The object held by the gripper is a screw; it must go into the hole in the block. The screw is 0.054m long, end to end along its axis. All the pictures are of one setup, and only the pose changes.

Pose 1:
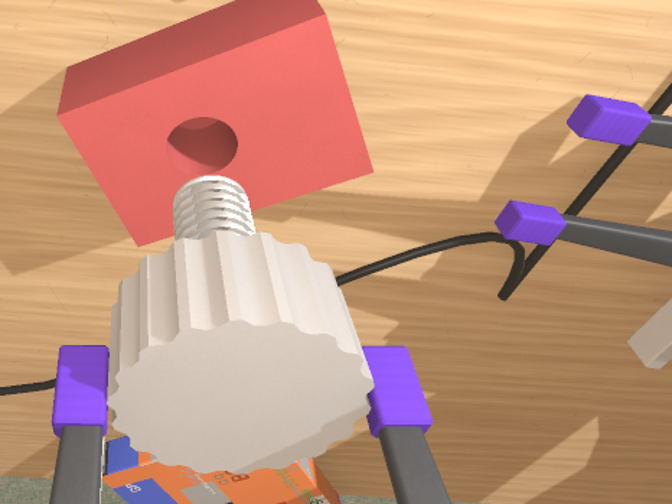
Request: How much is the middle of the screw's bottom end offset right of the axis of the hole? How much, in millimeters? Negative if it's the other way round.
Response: 0.0
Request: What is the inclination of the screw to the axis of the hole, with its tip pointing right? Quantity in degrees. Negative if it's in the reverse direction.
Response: 0
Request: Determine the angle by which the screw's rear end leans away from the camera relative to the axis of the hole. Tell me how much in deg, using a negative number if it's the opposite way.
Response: 0
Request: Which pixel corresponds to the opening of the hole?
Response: (201,146)
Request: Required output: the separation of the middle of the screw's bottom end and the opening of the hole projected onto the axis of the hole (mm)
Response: 23.9 mm

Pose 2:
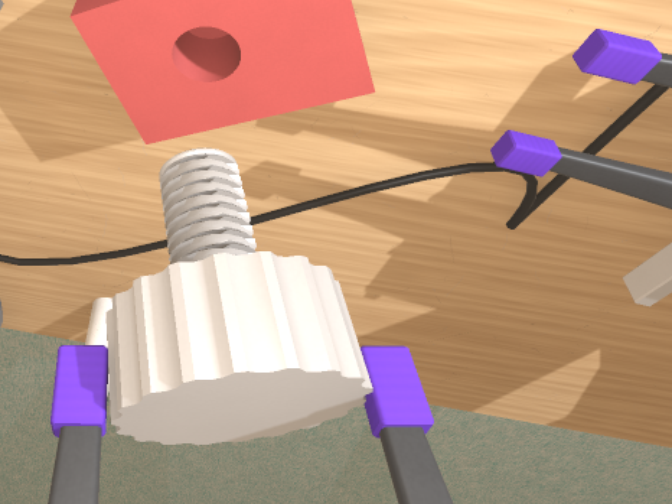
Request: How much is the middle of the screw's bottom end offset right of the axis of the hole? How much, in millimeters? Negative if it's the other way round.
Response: 0.2
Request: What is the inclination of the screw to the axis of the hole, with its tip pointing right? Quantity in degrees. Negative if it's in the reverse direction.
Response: -12
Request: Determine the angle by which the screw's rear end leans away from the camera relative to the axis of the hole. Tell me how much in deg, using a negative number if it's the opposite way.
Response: 8
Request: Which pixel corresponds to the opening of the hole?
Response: (206,55)
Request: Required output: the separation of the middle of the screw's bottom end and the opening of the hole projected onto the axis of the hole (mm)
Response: 47.6 mm

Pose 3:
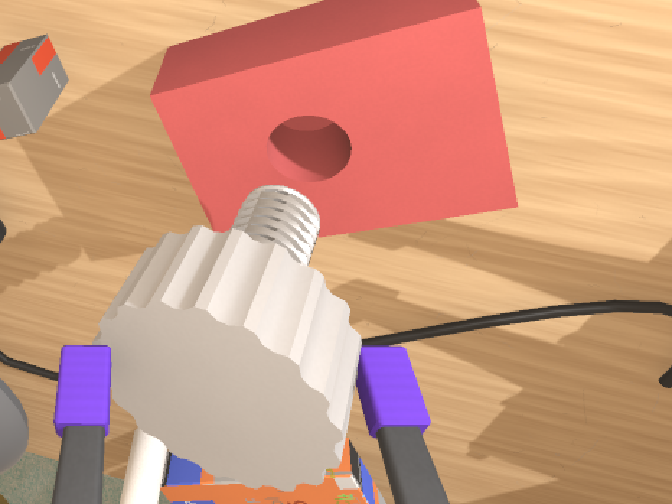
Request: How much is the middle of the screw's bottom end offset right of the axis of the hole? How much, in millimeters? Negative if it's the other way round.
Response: -6.7
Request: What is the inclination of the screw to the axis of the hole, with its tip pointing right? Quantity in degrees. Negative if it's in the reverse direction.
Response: 14
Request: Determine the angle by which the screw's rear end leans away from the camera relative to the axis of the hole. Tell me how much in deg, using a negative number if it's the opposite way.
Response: -2
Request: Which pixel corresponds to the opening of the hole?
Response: (308,149)
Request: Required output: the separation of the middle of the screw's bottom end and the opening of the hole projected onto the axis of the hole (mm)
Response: 12.0 mm

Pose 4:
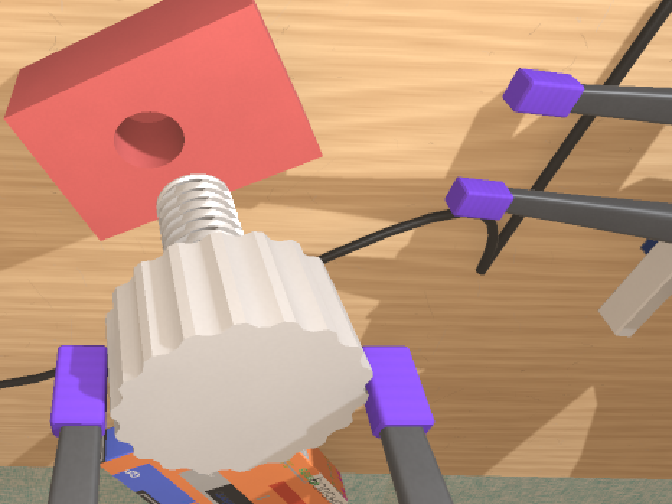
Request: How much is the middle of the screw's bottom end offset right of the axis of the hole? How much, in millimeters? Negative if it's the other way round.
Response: 11.0
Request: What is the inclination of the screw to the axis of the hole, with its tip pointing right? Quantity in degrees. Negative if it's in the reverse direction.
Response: -5
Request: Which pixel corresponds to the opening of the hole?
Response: (149,140)
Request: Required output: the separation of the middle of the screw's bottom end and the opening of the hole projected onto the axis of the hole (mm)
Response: 27.6 mm
